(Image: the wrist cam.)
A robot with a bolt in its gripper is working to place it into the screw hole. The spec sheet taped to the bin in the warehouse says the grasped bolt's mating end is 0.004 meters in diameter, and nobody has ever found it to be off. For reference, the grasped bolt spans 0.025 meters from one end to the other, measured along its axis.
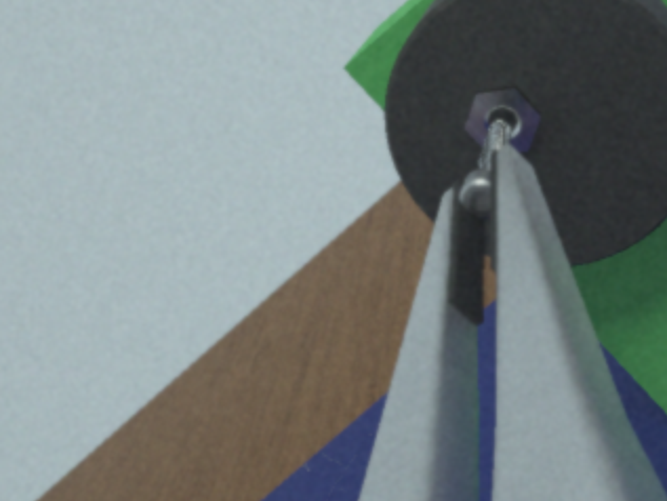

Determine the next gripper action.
It's lined up and straight, so guide it straight in.
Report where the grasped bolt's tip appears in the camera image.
(500, 131)
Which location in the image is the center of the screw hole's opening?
(502, 122)
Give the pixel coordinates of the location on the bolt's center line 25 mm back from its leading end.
(480, 200)
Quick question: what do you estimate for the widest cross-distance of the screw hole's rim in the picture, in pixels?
30 px
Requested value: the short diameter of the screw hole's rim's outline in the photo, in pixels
27 px
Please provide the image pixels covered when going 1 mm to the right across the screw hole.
5.7
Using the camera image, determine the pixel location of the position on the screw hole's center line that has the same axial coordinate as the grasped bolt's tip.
(500, 131)
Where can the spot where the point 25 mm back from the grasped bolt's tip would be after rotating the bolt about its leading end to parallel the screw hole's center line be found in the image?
(481, 200)
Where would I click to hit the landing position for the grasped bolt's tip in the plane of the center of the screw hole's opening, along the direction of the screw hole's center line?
(502, 122)
